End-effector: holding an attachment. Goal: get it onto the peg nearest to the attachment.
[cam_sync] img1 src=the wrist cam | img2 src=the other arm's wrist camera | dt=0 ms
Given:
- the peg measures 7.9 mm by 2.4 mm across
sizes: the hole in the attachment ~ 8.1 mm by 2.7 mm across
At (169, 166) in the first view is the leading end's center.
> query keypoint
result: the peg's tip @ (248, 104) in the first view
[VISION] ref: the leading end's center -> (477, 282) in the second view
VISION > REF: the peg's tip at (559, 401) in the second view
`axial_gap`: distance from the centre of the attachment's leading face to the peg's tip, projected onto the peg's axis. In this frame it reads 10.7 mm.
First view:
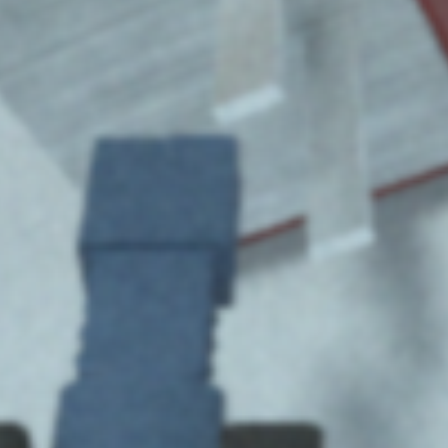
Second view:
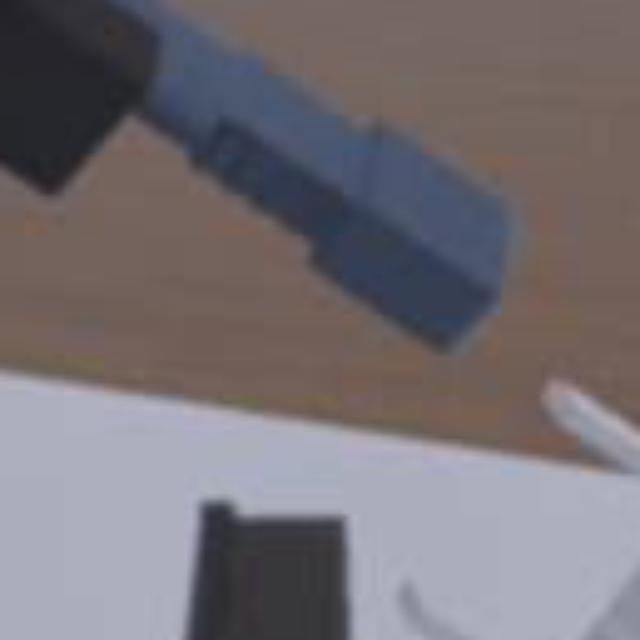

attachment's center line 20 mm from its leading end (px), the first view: (152, 312)
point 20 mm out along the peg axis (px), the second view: (388, 286)
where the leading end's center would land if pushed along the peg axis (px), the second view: (566, 343)
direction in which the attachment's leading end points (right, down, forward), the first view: [0.05, -0.79, 0.62]

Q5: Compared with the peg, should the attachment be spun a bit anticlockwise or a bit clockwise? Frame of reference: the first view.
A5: anticlockwise
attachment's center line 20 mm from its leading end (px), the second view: (302, 163)
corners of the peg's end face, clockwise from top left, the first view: (211, 109), (276, 84), (286, 99), (221, 124)
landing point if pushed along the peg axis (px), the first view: (174, 101)
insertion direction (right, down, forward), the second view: [0.79, 0.48, 0.38]
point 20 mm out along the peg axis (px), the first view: (245, 233)
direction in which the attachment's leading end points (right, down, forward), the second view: [0.80, 0.49, 0.34]
